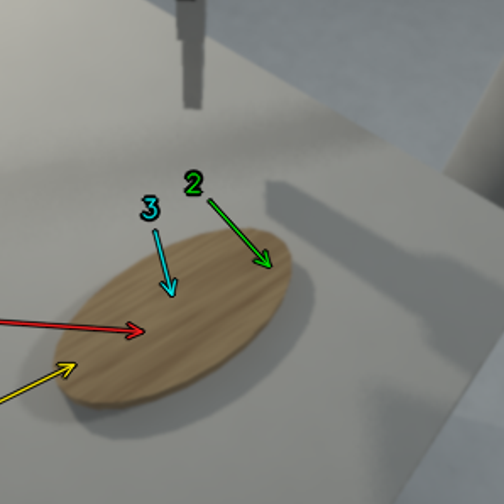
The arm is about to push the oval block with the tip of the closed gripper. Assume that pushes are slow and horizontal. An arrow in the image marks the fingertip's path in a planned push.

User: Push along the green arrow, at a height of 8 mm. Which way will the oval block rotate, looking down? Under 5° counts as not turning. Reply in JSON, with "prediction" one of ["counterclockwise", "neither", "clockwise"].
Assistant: {"prediction": "clockwise"}
